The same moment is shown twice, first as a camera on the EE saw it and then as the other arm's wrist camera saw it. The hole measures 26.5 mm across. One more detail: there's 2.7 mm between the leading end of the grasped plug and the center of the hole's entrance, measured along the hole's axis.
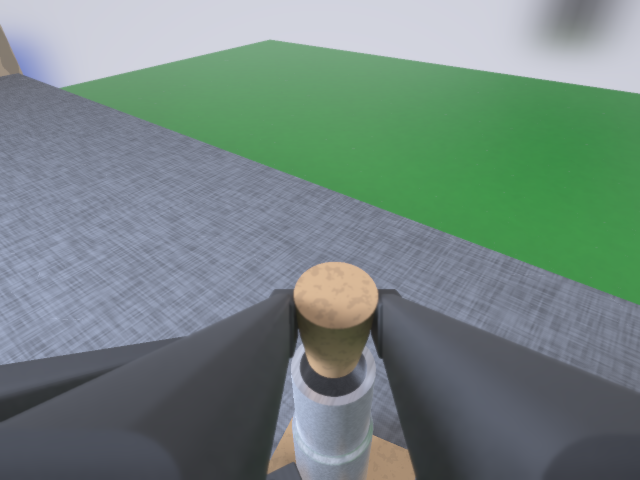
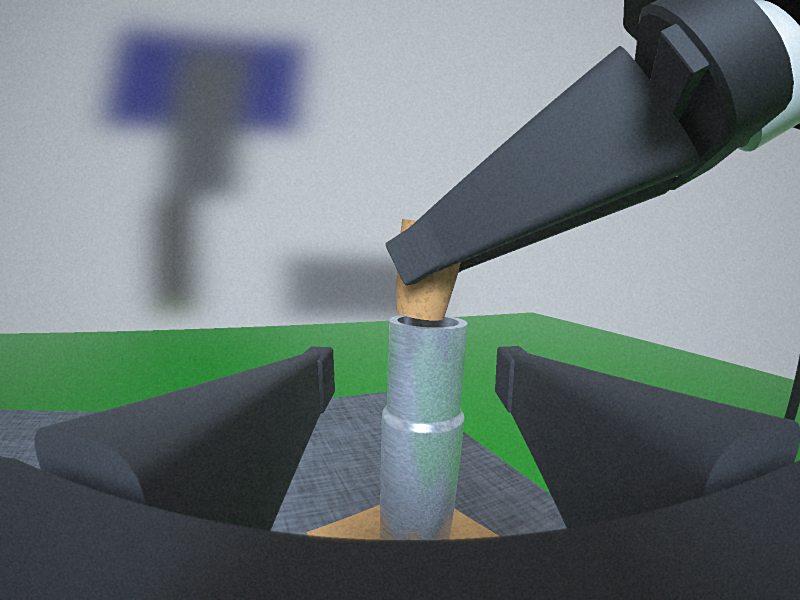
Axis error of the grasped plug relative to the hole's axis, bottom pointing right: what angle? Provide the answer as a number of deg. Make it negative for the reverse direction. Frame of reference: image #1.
-1
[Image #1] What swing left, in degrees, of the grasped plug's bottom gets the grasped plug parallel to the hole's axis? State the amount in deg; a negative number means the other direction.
-1
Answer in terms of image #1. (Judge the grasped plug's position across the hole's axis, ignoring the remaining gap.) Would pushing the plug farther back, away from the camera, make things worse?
Yes
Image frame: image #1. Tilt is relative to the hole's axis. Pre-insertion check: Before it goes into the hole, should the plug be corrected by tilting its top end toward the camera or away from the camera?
Its top end should be tilted 7° away from the camera.
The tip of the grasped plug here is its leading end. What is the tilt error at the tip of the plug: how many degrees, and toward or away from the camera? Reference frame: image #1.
7° away from the camera
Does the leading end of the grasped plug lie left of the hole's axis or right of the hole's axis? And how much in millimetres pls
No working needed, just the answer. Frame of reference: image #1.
Left, 0.1 mm
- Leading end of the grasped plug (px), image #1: (333, 353)
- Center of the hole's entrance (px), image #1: (333, 365)
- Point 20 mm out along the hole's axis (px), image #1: (333, 332)
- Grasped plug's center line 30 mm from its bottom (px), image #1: (335, 308)
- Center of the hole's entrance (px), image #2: (428, 320)
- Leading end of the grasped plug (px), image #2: (420, 313)
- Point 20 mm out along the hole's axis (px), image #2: (430, 274)
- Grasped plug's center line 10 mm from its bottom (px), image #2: (423, 291)
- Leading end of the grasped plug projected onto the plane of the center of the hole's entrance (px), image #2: (419, 319)
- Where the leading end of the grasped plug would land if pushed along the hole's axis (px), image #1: (333, 357)
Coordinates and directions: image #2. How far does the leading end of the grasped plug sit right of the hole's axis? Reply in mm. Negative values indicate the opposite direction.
-3.7
